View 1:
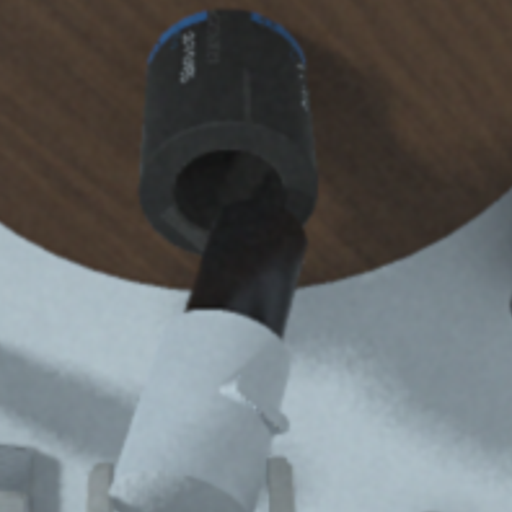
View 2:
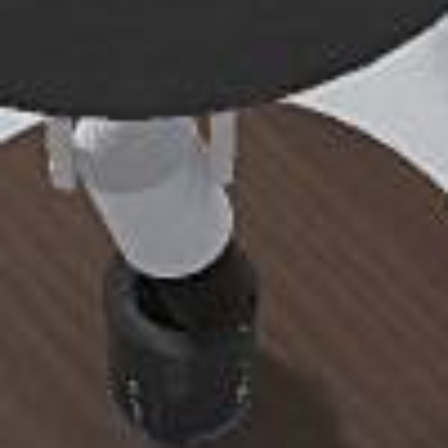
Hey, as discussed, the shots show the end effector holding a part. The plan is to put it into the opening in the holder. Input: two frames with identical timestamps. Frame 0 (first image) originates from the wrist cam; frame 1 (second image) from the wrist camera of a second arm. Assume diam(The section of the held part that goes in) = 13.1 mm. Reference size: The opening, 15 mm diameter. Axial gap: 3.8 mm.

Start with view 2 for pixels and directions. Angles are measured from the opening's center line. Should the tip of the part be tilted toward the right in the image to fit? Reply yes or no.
no
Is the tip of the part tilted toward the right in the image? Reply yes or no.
yes
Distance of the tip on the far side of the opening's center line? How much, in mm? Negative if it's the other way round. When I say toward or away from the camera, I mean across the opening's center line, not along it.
-3.4
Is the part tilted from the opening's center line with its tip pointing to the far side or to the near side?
Far side
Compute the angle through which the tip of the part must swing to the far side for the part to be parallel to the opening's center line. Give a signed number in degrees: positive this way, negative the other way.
-5
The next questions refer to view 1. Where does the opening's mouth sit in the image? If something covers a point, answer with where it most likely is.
x=228, y=194
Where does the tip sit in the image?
x=260, y=232
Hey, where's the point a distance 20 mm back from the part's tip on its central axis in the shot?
x=227, y=346
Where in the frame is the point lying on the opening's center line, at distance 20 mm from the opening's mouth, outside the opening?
x=230, y=299
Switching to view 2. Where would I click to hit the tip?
x=208, y=293
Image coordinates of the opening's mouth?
x=180, y=288
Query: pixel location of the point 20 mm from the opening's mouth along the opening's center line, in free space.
x=180, y=212
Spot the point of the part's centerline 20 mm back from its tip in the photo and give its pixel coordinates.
x=177, y=229
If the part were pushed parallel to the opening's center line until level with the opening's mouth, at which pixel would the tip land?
x=208, y=307
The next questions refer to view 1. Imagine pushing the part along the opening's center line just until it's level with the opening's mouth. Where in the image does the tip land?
x=259, y=213
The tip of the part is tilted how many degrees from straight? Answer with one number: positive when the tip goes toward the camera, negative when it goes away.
+5°
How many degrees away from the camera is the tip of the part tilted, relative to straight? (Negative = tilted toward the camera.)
-5°
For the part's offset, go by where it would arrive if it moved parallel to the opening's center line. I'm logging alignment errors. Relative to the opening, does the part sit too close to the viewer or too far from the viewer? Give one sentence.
It sits too far from the viewer.
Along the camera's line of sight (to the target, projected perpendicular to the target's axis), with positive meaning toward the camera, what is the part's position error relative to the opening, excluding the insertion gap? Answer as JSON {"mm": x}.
{"mm": -3.6}
